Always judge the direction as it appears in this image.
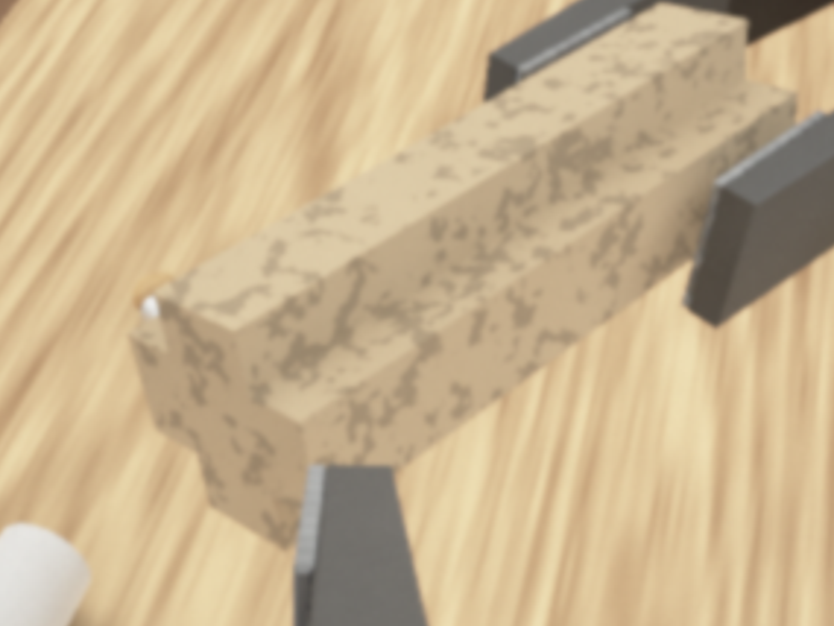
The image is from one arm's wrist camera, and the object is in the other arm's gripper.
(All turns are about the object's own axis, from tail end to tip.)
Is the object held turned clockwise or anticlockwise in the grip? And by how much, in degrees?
Anticlockwise, 14.7°
